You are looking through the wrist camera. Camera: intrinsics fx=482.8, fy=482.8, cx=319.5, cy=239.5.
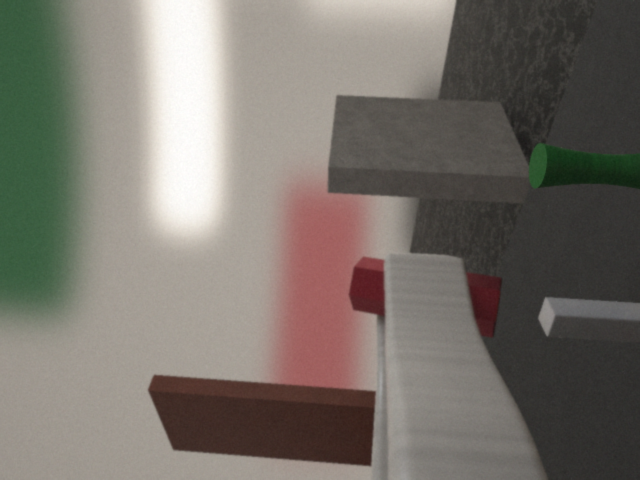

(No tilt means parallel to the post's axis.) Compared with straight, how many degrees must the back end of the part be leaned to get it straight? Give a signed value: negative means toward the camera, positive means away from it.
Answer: -19°

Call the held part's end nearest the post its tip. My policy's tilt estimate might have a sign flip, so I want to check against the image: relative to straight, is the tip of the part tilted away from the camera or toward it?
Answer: The tip is tilted toward the camera.

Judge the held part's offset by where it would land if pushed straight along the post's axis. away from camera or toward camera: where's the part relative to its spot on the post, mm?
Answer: away from camera, 3.3 mm

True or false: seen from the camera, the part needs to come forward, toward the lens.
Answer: True

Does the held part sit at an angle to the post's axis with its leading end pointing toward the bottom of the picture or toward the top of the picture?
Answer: Down

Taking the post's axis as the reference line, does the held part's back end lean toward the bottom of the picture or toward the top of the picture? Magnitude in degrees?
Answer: Up, 7°

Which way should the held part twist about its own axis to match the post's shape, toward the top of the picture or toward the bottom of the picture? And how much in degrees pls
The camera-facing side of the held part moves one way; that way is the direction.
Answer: Down, 10°

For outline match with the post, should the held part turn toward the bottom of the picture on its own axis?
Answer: Yes

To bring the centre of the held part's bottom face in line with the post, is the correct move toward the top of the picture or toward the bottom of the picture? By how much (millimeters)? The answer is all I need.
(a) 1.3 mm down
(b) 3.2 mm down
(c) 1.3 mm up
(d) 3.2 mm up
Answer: a

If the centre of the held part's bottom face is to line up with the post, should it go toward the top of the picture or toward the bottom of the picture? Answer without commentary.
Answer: Down
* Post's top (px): (546, 316)
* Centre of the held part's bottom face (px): (498, 307)
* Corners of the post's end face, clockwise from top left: (545, 296), (555, 314), (547, 337), (538, 318)

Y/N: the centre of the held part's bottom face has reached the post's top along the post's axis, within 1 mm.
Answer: No
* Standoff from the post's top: 9.5 mm
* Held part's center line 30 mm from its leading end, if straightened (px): (366, 299)
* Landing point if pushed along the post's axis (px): (540, 310)
